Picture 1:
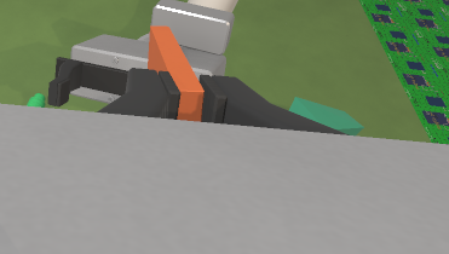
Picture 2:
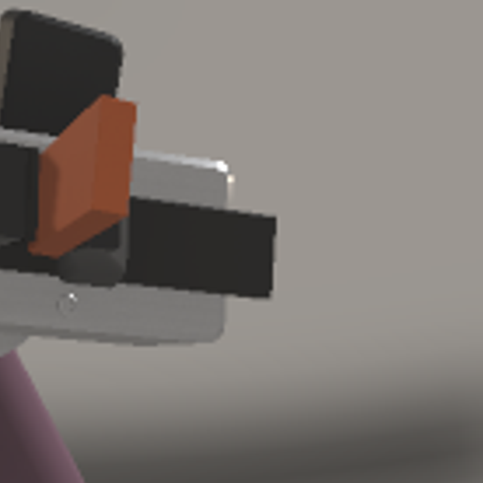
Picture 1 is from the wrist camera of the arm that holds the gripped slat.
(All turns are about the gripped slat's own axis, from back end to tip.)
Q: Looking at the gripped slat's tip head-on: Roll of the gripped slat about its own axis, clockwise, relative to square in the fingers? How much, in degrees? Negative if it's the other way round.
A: 4

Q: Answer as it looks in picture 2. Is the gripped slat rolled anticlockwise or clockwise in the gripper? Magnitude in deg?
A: Clockwise, 4°

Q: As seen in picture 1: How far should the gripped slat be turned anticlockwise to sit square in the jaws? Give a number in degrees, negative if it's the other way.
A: -4
